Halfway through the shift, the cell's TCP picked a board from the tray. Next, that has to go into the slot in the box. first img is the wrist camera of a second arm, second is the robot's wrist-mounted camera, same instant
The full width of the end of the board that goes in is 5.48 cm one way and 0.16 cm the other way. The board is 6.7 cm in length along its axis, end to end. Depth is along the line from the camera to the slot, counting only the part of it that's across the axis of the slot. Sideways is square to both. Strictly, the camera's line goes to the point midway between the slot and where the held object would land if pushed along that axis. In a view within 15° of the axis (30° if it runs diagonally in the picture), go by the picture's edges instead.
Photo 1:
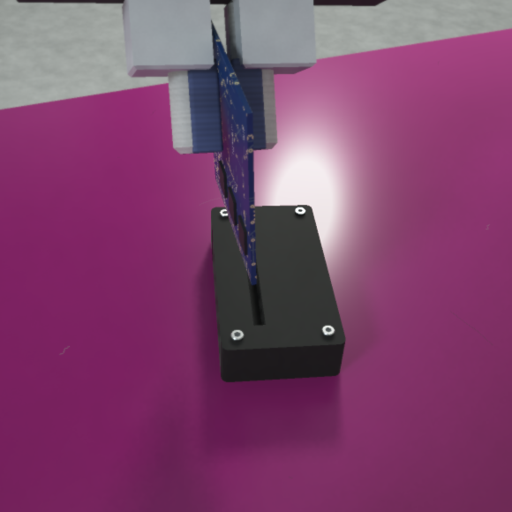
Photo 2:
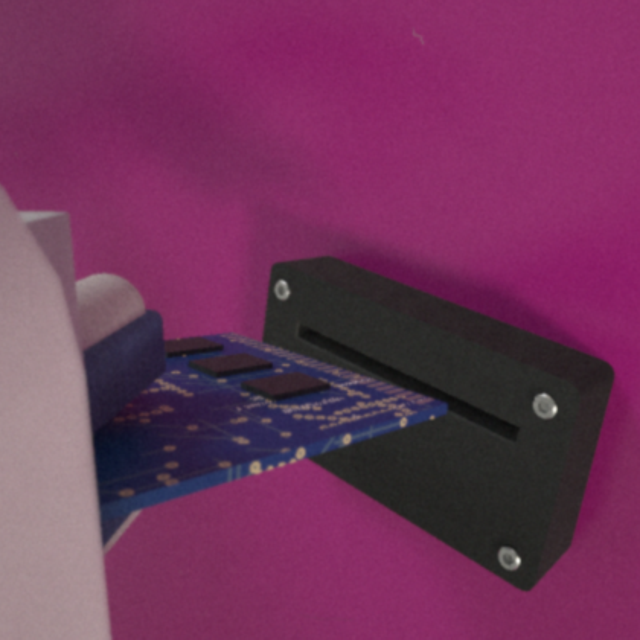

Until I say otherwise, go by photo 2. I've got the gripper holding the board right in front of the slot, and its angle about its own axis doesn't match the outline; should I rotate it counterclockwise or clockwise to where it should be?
Rotate it 9.2° clockwise.

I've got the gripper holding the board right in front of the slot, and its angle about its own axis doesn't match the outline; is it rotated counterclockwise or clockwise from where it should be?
It's rotated 9.2° counterclockwise from where it should be.

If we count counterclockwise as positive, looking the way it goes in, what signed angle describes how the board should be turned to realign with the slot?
-9.2°

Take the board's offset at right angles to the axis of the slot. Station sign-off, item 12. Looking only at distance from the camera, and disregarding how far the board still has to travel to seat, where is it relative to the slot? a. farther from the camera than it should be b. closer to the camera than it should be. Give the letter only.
b

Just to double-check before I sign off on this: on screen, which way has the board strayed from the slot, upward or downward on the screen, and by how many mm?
Upward, 6.2 mm

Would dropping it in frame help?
Yes

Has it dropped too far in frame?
No

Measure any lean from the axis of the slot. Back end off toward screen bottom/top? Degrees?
Toward screen top, 5.9°

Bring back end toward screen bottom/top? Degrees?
Toward screen bottom, 5.9°

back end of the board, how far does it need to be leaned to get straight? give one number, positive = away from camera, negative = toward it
-2.1°
